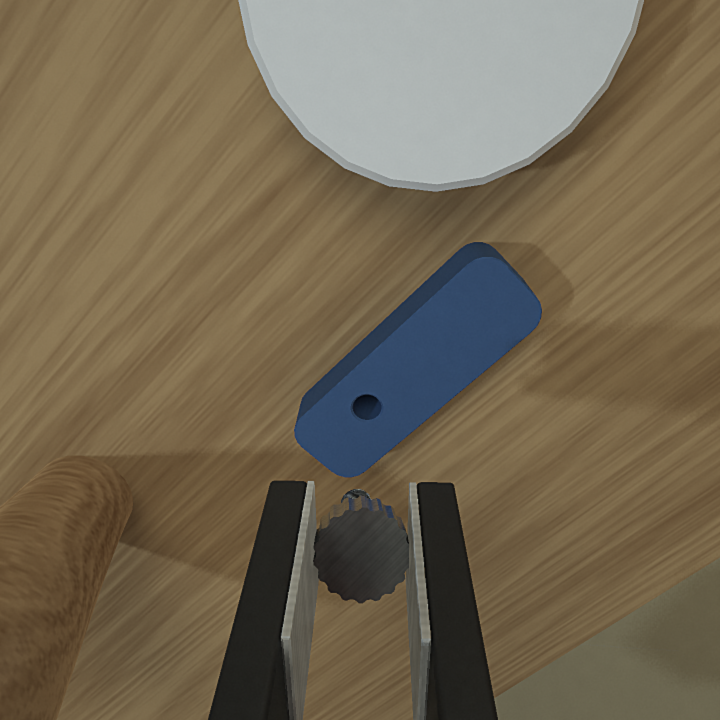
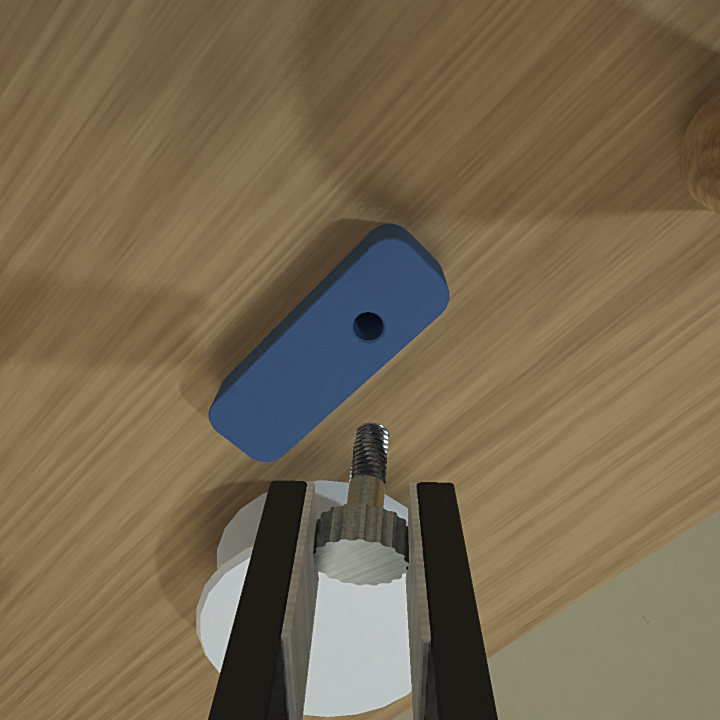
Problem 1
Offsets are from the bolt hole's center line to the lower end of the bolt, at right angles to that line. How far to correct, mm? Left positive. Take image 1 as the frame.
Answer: -1 mm
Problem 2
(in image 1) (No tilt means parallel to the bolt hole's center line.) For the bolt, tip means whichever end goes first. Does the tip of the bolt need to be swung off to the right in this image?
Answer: Yes.
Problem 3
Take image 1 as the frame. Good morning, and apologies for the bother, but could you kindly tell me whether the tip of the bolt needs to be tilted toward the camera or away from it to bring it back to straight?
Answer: Toward
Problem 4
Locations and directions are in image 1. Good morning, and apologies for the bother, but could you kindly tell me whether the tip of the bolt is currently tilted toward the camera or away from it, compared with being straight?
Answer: Away
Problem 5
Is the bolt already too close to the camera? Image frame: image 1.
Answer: Yes
